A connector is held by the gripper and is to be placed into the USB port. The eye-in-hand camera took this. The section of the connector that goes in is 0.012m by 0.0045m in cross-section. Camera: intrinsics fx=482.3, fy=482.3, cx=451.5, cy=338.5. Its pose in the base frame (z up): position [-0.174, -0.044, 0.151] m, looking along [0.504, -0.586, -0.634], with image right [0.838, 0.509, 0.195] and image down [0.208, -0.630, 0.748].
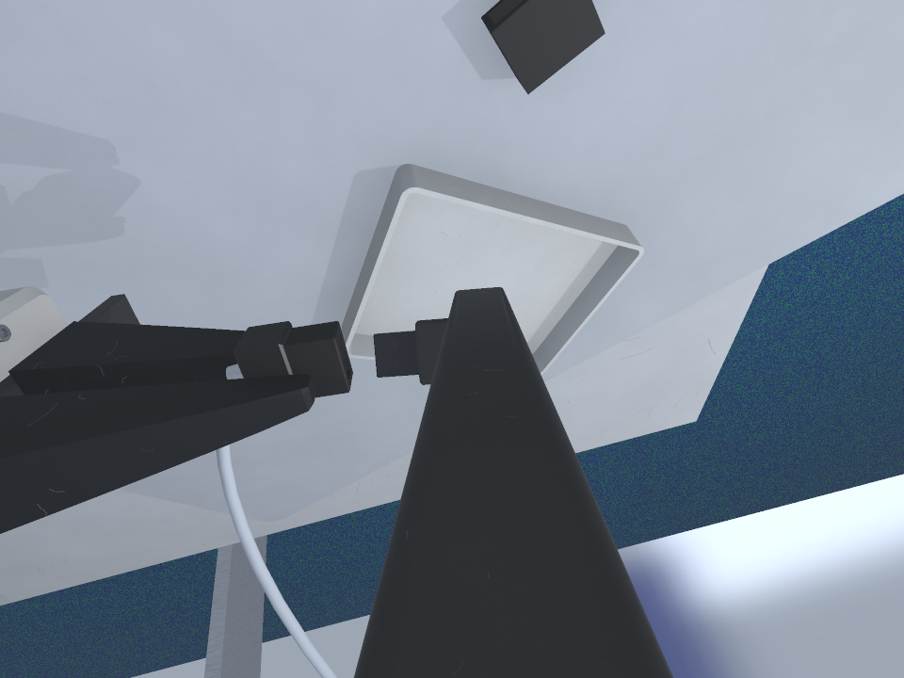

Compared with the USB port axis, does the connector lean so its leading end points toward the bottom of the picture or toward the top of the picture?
Up
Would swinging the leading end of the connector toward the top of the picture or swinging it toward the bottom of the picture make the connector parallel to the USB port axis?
Down
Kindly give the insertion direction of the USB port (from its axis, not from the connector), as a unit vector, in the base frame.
[-0.80, -0.59, -0.07]
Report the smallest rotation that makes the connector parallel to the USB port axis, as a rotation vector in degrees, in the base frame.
[-4, 5, 0]
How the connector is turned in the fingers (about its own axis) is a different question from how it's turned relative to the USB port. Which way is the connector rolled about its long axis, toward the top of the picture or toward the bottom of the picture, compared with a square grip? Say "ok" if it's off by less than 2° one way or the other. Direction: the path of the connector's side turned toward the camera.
Up
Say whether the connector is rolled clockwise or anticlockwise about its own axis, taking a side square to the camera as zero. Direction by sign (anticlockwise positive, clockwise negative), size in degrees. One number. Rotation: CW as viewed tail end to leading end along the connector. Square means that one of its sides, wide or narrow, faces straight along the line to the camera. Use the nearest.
4
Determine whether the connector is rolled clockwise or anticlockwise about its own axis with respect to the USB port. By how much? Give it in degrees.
Clockwise, 27°
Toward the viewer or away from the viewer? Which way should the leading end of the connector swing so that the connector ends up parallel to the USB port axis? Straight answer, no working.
Toward
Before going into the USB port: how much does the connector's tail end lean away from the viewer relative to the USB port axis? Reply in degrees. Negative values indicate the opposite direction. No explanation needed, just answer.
-4
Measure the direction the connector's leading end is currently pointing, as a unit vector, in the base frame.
[-0.79, -0.59, -0.18]
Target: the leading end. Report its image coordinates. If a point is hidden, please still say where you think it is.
[376, 355]
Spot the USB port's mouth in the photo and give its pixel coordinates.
[344, 356]
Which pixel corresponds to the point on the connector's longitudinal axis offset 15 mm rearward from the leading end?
[430, 351]
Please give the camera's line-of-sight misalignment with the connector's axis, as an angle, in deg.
77°
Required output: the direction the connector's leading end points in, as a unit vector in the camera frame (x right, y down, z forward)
[-1.00, 0.08, 0.06]
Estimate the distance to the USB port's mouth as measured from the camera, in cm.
13.5 cm
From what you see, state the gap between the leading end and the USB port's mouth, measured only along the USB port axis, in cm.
0.8 cm
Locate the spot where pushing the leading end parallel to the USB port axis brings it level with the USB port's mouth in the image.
[347, 359]
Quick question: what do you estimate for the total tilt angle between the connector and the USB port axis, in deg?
6°
